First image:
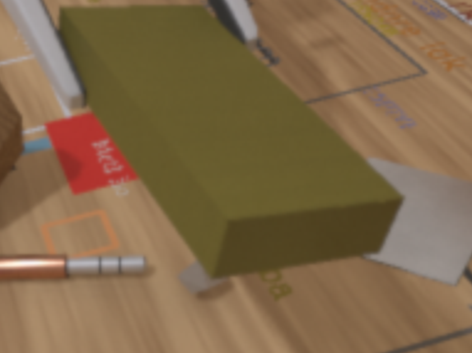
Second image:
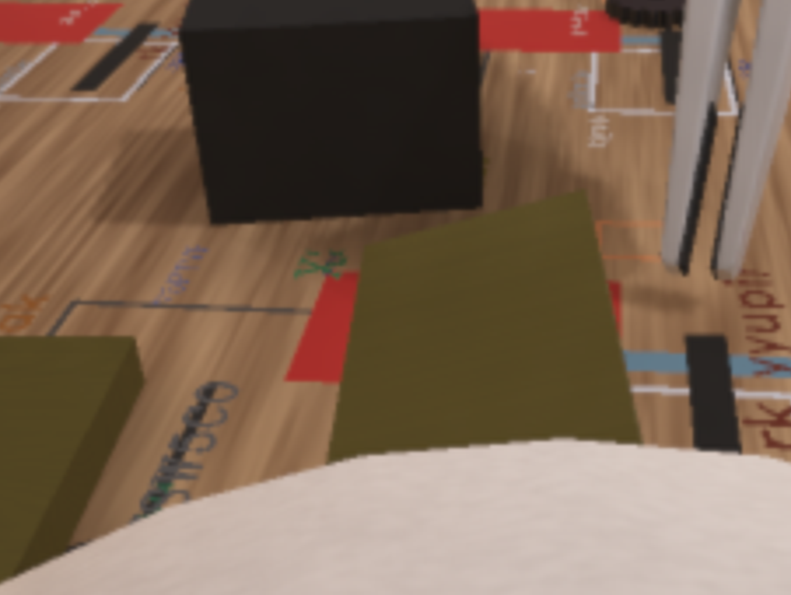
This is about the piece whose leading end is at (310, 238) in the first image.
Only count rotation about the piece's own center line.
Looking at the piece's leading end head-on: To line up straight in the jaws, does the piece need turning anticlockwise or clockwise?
anticlockwise
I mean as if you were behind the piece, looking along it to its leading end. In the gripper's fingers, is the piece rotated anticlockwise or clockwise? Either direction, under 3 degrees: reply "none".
anticlockwise
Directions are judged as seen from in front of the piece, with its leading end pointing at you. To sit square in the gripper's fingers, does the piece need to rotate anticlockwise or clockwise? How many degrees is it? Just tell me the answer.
anticlockwise, 16 degrees
